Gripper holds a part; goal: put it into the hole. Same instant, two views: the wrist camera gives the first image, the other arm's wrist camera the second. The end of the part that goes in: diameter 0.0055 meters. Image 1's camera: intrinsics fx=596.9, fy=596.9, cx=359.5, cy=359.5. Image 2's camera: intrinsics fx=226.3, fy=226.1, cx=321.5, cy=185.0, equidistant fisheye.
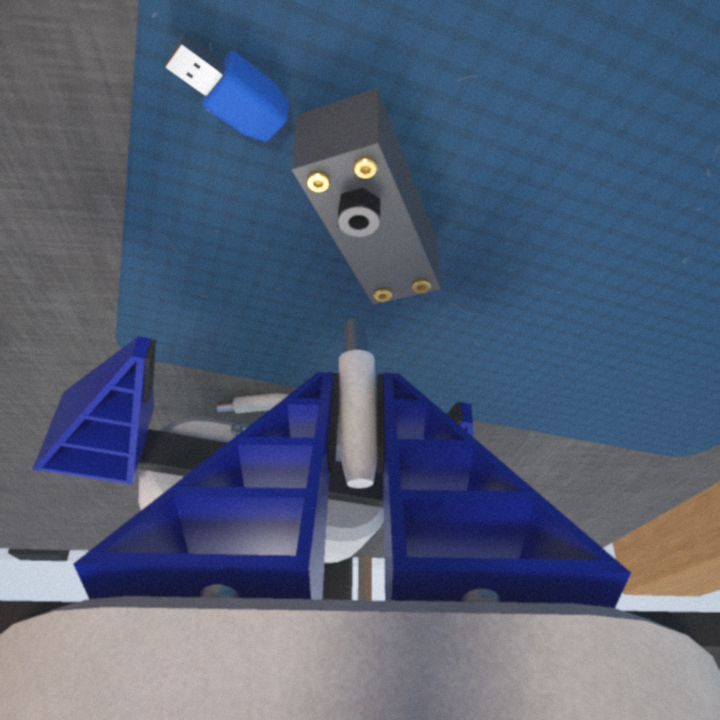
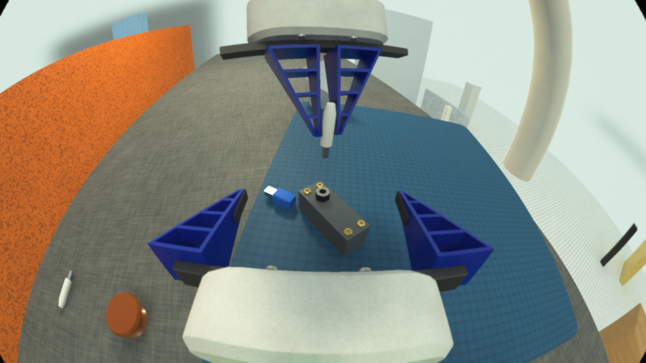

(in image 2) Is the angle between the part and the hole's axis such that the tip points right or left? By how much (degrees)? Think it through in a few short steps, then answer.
Tip at (324, 157)
30 mm back along its center line: (329, 120)
If it were straight, that would be at (327, 120)
The difference has a component of 1.5 px right
At about 1.49 px/mm, that's 1.5 / 1.49 = 1.0 mm
Its tail end leans asin(1.0 / 30) = 2° that way, so its tip points left
=> left, 2 degrees

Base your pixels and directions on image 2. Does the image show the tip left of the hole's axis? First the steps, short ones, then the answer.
Tip at (324, 157), hole at (322, 191)
Gap along the axis ≈ 34.5 mm
Pushed straight in, it lands at (321, 191)
Its miss has a component of 0.9 px left
Scale that way ≈ 1.19 px/mm
Offset = 0.9 / 1.19 = 0.8 mm
=> yes

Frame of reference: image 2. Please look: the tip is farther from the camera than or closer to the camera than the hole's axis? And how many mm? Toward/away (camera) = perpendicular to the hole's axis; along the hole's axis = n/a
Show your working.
Image 2: tip at (324, 157), hole at (322, 191)
Image 1: tip at (355, 321), hole at (358, 222)
Let g be the gap along the axis, d the offset away from image 2's camera, and s the offset to the right in image 2
s ≈ -0.7 mm
In image 2 it looks 25.6 mm out along the axis: 0.74 g + 0.68 d = 25.6
In image 1 it looks 24.4 mm out along the axis: 0.72 g - 0.66 d + 0.22 s = 24.4
Solving: g = 34.3 mm, d = 0.3 mm
=> farther, 0.3 mm
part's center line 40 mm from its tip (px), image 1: (359, 473)
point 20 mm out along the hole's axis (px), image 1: (358, 278)
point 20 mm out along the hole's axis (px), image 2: (324, 172)
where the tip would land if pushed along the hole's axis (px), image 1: (356, 220)
